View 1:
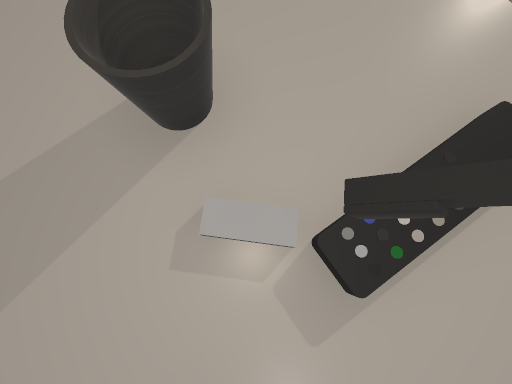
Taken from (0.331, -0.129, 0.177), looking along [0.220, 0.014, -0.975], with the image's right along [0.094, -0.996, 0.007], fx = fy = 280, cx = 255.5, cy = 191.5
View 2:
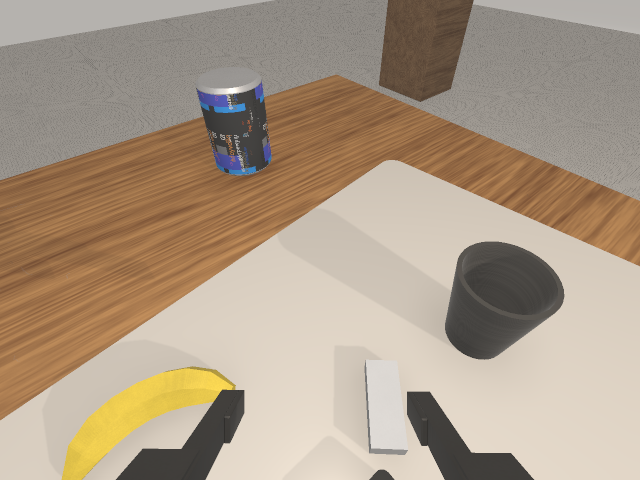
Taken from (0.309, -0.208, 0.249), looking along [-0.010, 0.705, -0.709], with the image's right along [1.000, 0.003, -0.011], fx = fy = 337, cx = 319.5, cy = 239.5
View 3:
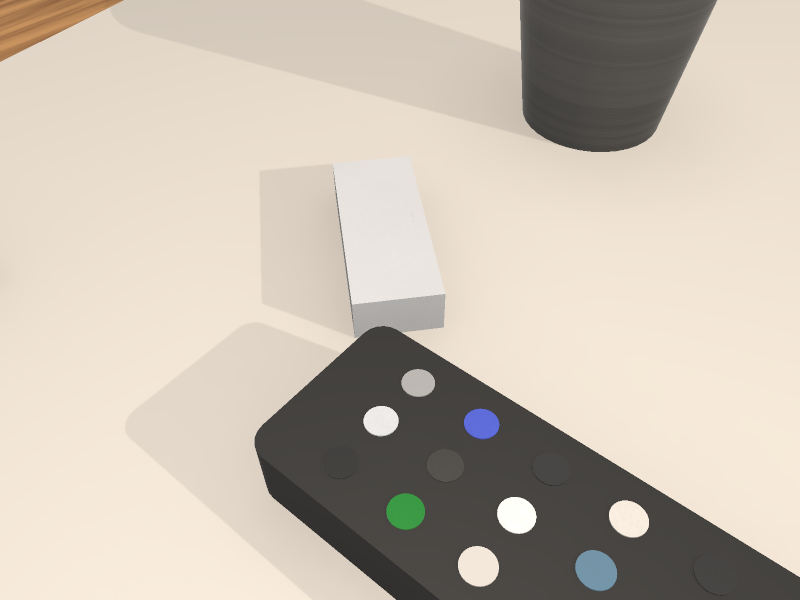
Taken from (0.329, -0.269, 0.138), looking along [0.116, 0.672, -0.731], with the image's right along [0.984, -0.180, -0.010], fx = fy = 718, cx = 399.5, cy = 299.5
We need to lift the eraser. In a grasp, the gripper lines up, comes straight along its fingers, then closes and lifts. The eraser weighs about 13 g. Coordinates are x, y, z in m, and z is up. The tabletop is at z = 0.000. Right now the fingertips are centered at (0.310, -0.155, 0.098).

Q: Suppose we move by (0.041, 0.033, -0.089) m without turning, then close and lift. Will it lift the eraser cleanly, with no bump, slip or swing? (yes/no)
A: yes

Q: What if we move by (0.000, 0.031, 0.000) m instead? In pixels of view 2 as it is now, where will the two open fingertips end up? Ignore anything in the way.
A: (255, 334) and (395, 335)

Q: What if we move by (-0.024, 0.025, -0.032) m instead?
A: (217, 375) and (343, 376)

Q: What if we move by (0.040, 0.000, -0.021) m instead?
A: (336, 417) and (484, 418)
